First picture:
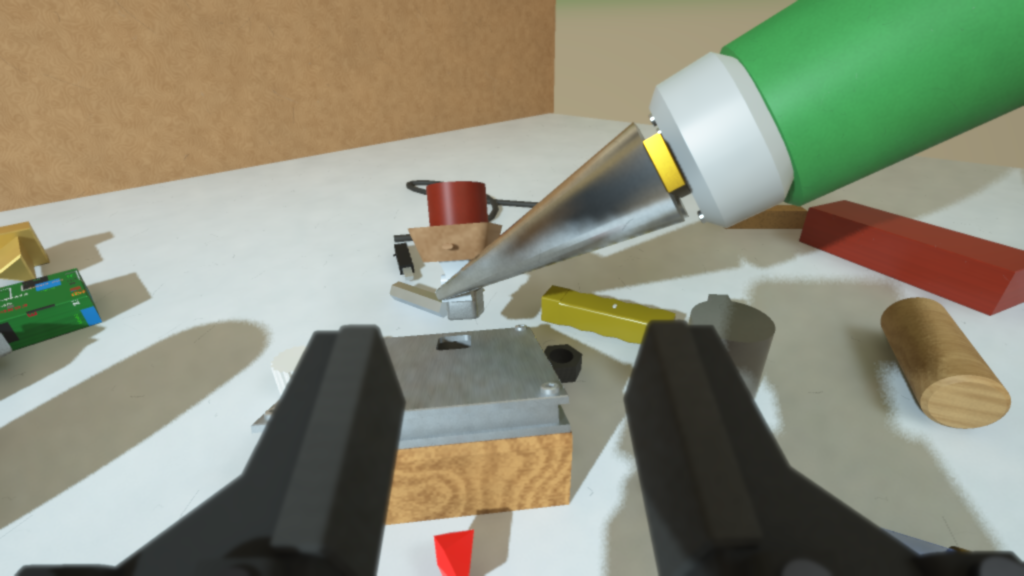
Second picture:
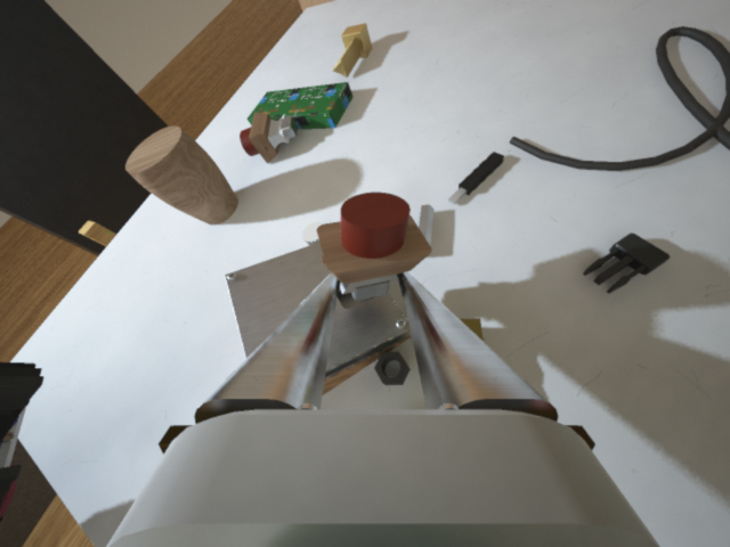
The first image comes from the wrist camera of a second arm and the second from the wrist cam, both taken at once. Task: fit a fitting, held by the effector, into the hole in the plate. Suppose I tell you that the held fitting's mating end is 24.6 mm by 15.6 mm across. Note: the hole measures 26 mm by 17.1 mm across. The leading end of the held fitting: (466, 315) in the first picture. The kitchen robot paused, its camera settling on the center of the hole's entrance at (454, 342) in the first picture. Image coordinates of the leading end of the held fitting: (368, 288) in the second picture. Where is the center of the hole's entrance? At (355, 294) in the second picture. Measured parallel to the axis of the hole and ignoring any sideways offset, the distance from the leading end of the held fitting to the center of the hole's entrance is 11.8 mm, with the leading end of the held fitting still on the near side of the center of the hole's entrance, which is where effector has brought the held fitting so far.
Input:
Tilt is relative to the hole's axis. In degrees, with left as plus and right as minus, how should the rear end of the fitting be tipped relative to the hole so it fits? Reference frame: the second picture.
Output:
+2°

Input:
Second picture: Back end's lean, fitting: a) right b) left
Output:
a

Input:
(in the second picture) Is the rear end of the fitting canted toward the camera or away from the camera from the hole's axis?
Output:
away

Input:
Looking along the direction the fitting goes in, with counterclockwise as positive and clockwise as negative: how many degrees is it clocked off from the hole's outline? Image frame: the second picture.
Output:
-11°

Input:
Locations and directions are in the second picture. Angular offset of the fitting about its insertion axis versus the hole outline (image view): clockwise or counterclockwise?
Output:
clockwise

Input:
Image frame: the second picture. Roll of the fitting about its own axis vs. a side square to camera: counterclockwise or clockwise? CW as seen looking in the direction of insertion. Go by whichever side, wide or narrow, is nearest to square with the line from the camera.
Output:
counterclockwise

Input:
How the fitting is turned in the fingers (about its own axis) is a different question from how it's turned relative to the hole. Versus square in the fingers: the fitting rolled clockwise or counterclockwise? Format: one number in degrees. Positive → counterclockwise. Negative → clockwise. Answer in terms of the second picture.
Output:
17

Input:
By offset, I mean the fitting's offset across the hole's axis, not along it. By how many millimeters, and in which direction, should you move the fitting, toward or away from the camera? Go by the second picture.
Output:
3.7 mm away from the camera
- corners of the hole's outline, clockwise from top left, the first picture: (438, 337), (470, 334), (471, 347), (435, 350)
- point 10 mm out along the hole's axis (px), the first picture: (452, 323)
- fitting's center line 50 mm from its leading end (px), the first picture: (458, 218)
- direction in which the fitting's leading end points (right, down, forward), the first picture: [0.07, 0.99, 0.10]
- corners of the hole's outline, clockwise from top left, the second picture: (334, 292), (366, 279), (377, 296), (344, 310)
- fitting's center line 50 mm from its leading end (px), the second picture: (373, 233)
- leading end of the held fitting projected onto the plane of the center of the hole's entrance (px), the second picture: (368, 298)
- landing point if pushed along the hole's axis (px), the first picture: (468, 337)

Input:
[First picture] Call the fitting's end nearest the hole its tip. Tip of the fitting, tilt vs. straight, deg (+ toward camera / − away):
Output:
3°

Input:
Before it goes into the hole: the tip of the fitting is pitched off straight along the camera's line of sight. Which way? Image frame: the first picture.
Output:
Toward the lens
